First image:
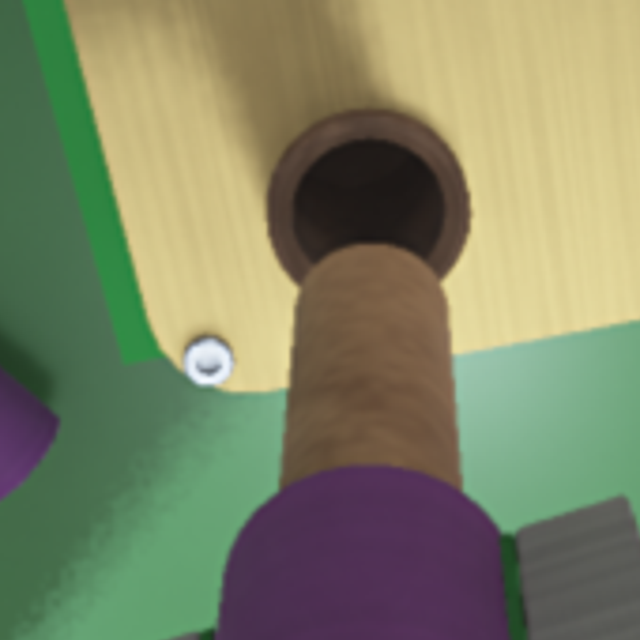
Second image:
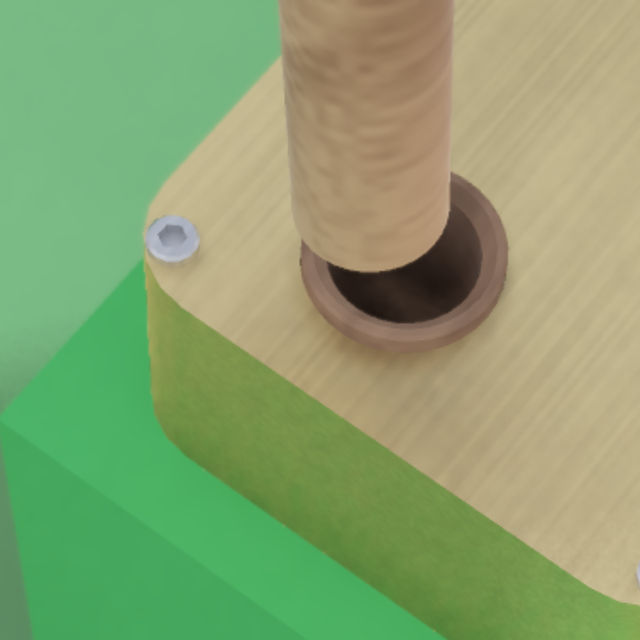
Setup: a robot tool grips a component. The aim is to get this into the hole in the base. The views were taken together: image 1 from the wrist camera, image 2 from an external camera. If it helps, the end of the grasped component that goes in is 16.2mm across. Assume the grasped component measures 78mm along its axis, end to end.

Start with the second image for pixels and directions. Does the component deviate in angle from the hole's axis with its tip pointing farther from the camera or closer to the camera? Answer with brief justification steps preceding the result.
If it were straight, the component would be seen about 31° from end-on
It's seen about 33° from end-on
Its back end leans 33 - 31 = 2° farther from the camera, so its tip points closer to the camera
Answer: closer

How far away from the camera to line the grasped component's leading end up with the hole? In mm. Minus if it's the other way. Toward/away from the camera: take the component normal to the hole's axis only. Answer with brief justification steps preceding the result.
The second image: tip at (370, 204), hole at (405, 247)
The first image: tip at (371, 317), hole at (369, 218)
Let g be the gap along the axis, d the offset away from the second image's camera, and s the offset to the right in the second image
s ≈ -4.1 mm
In the second image it looks 3.9 mm out along the axis: 0.5 g + 0.86 d + 0.01 s = 3.9
In the first image it looks 9.8 mm out along the axis: 0.36 g - 0.8 d - 0.49 s = 9.8
Solving: g = 13.9 mm, d = -3.5 mm
Answer: 3.5

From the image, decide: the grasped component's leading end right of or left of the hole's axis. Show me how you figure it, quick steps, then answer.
Tip at (370, 204), hole at (405, 247)
Gap along the axis ≈ 14.0 mm
Pushed straight in, it lands at (364, 272)
Its miss has a component of 37.9 px left
Scale that way ≈ 9.34 px/mm
Offset = 37.9 / 9.34 = 4.1 mm
Answer: left

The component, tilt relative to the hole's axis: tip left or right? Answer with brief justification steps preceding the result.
Tip at (370, 204)
30 mm back along its center line: (366, 26)
If it were straight, that would be at (386, 37)
The difference has a component of 20.3 px left
At about 10.79 px/mm, that's 20.3 / 10.79 = 1.9 mm
Its back end leans asin(1.9 / 30) = 4° that way, so its tip points right
Answer: right
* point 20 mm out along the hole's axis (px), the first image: (383, 291)
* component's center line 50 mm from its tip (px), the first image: (370, 577)
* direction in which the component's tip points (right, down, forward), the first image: [0.00, -0.55, 0.84]
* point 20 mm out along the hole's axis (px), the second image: (416, 148)
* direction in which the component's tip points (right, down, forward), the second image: [0.04, 0.45, 0.89]
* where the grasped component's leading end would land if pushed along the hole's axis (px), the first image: (363, 265)
